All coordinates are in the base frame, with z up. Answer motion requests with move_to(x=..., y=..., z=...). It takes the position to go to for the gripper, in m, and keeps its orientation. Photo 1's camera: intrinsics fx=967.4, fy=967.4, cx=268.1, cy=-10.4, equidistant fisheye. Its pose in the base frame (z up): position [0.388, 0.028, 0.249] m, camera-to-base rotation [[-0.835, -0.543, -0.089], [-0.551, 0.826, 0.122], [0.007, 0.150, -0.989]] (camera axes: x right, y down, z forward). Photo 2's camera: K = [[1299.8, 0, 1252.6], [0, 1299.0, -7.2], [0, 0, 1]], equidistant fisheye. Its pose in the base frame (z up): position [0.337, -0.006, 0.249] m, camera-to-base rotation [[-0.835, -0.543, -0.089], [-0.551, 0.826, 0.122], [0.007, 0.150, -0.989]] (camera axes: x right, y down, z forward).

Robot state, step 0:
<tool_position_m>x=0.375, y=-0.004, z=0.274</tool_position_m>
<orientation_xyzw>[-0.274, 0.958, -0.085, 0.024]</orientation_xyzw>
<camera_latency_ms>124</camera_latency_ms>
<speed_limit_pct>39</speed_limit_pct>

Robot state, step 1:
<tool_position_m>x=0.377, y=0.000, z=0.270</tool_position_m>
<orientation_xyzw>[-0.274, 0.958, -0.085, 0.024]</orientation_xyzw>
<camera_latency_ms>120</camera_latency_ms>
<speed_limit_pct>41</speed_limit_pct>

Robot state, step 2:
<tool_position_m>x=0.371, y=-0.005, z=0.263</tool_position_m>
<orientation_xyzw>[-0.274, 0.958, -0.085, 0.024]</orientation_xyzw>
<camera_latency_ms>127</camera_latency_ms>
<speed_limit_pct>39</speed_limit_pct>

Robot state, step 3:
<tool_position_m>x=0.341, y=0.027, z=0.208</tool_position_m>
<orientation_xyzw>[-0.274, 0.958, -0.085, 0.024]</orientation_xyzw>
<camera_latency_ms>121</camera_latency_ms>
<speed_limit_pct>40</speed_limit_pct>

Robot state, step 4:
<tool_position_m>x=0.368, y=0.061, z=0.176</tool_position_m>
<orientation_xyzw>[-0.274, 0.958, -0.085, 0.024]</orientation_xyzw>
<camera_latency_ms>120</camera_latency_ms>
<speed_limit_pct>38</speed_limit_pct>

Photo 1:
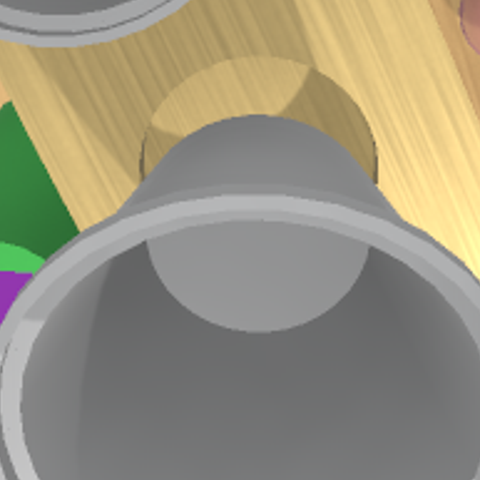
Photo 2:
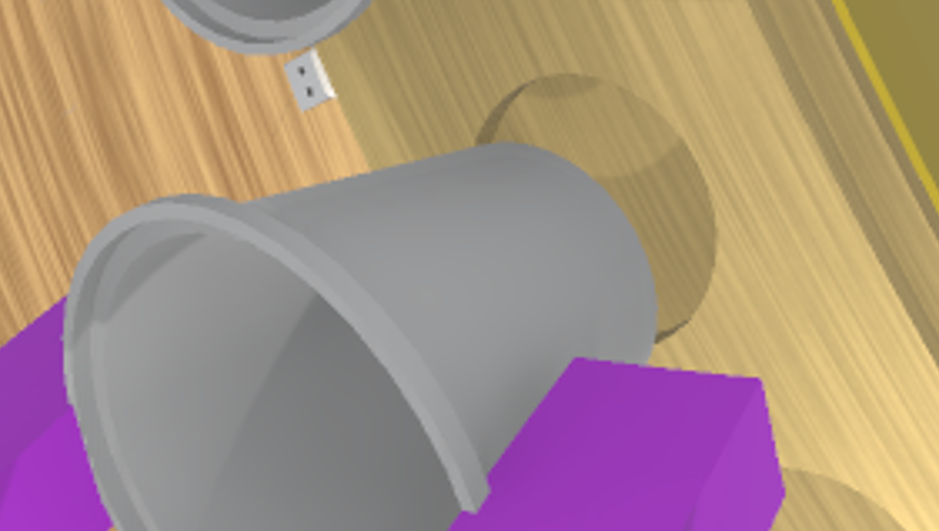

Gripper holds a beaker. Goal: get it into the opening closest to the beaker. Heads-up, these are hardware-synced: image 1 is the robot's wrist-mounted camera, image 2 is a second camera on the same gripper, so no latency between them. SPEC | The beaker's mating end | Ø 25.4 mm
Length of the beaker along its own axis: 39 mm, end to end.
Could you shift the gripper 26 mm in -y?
move_to(x=0.368, y=0.035, z=0.176)
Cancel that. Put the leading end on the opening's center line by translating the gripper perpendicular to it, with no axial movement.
move_to(x=0.369, y=0.059, z=0.176)
